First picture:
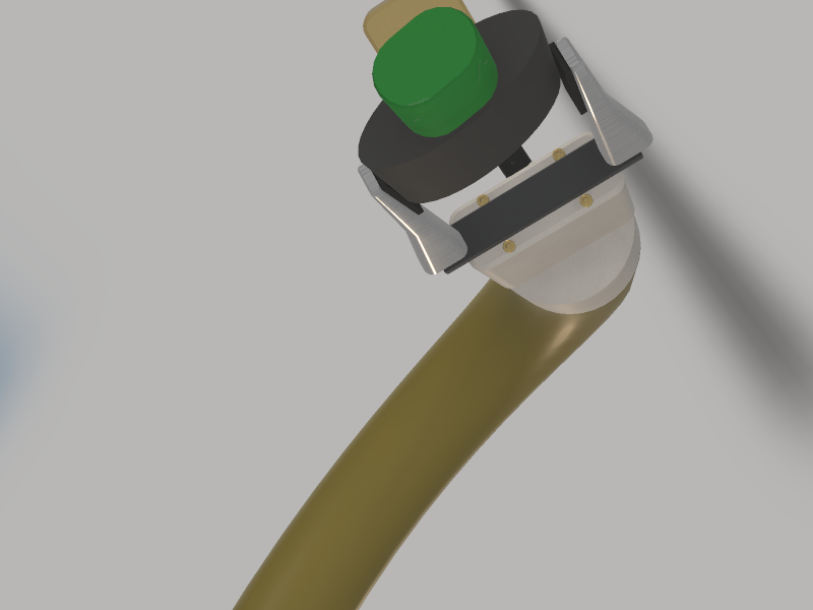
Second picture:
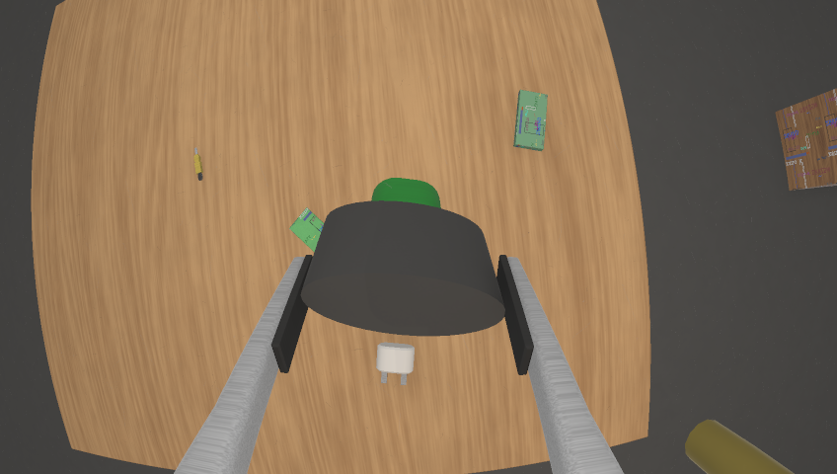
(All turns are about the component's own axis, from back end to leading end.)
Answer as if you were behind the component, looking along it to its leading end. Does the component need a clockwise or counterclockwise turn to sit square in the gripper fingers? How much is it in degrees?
Counterclockwise, 8 degrees
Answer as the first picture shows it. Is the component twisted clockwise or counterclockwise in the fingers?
Counterclockwise
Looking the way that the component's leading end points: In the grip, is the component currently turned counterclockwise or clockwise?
Clockwise
